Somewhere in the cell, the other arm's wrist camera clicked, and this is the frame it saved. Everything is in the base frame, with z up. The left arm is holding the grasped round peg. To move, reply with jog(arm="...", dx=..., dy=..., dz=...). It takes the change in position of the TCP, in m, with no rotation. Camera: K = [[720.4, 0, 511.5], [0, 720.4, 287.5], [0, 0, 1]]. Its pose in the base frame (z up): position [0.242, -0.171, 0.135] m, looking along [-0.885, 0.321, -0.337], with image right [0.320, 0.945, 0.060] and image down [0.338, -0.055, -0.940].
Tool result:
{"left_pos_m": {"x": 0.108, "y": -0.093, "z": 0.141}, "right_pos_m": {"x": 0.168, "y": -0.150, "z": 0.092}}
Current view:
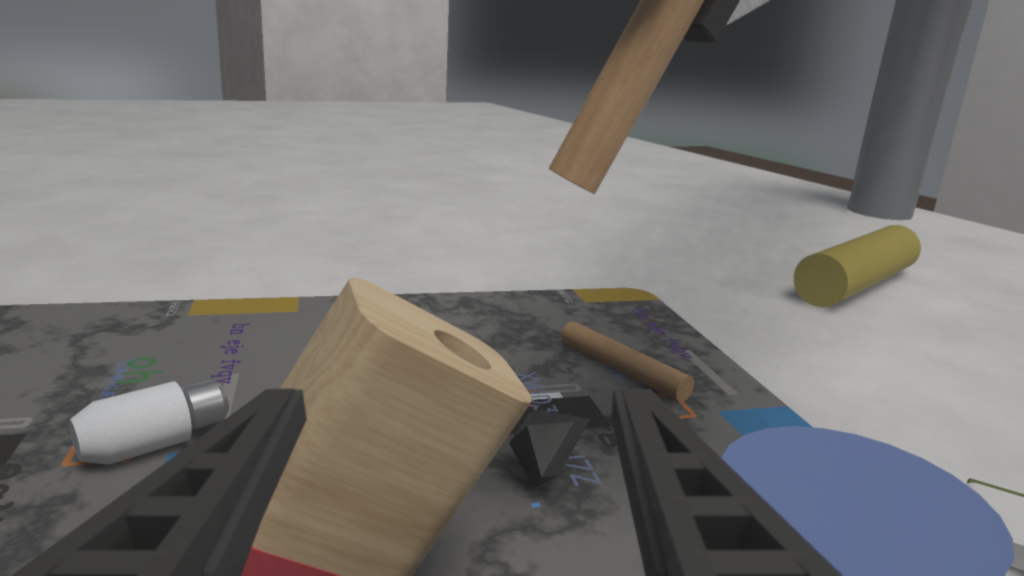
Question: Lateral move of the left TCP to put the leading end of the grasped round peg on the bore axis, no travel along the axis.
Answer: jog(arm="left", dx=0.001, dy=0.000, dz=0.000)
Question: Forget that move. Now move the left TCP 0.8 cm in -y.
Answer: jog(arm="left", dx=0.000, dy=-0.008, dz=0.000)
